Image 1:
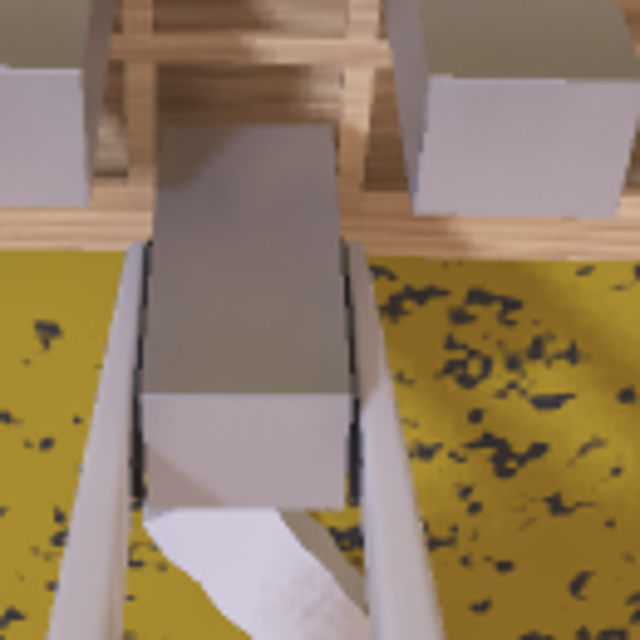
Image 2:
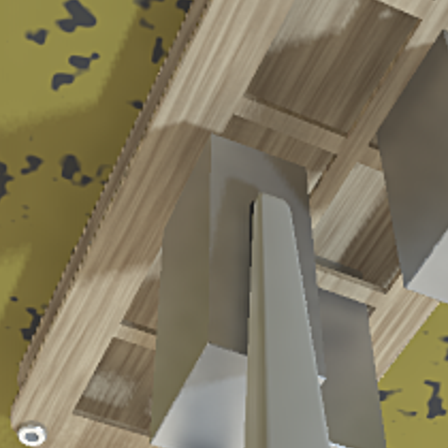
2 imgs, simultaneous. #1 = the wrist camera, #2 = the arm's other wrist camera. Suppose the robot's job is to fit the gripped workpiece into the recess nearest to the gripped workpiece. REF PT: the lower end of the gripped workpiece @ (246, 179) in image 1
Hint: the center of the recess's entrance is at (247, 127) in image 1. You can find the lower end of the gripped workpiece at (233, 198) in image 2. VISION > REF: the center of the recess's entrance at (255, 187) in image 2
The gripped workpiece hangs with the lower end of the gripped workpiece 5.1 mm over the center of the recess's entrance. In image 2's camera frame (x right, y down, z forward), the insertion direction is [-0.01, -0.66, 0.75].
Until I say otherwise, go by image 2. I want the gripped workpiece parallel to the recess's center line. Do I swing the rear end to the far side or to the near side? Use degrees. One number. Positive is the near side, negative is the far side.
0

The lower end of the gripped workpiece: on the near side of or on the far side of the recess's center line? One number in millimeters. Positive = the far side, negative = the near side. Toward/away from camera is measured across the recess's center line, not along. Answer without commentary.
-1.7

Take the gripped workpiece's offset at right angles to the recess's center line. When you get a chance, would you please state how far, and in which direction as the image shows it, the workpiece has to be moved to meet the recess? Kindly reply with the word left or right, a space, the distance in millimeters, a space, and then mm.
right 3.5 mm

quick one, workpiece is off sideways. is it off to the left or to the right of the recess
to the left

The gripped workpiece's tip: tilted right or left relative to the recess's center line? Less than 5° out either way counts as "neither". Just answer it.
neither

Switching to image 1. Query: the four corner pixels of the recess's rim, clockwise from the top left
(153, 60), (345, 65), (335, 190), (156, 186)

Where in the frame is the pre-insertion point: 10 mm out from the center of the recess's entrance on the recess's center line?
(247, 177)

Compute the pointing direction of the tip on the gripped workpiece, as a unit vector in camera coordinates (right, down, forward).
[0.00, -0.65, 0.76]

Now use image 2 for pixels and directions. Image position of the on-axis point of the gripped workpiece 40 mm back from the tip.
(235, 386)

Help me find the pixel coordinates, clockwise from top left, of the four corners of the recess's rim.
(233, 113), (338, 154), (275, 255), (176, 219)

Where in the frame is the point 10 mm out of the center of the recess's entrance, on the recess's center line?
(256, 226)

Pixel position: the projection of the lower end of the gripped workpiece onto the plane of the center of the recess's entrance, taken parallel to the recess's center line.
(232, 179)

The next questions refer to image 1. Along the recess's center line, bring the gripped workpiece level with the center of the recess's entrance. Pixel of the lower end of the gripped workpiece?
(246, 154)
